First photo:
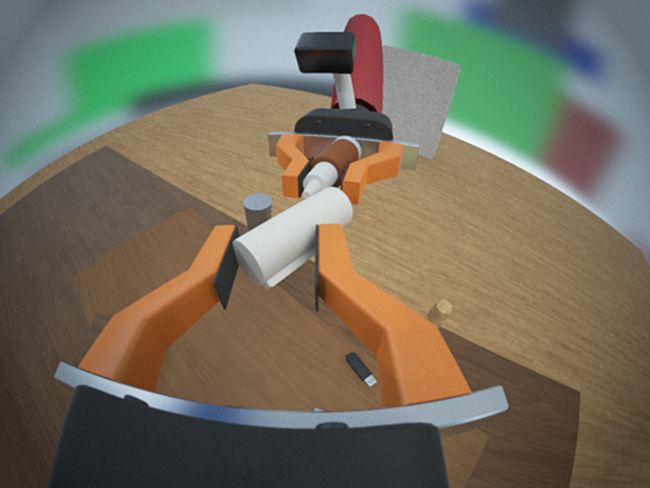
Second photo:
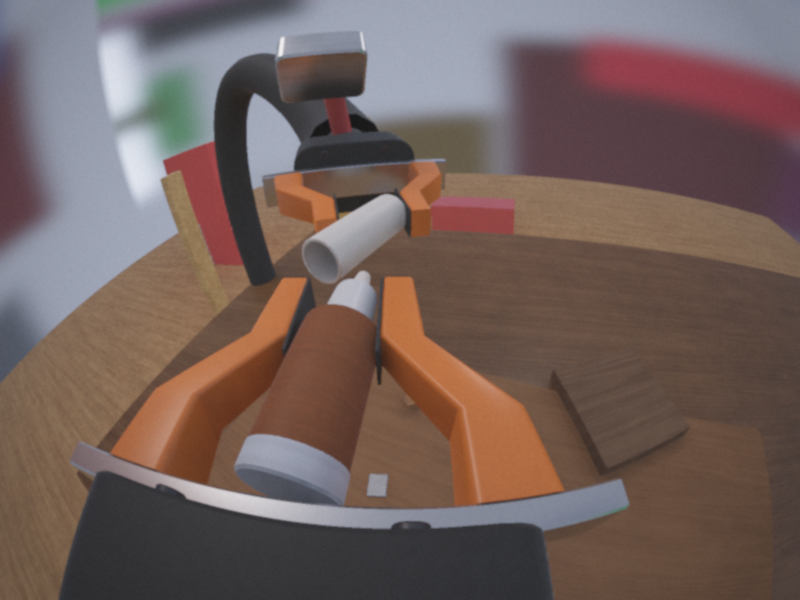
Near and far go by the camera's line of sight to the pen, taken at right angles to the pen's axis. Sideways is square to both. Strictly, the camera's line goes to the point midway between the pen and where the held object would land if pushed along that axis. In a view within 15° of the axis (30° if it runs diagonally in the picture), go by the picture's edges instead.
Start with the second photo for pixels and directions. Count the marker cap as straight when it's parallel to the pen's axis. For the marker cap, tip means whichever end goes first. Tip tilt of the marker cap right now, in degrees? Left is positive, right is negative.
+18.6°
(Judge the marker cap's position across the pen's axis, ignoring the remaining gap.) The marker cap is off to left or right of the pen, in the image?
Left
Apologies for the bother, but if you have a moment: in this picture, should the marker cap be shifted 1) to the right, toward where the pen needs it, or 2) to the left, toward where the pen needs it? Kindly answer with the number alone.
1
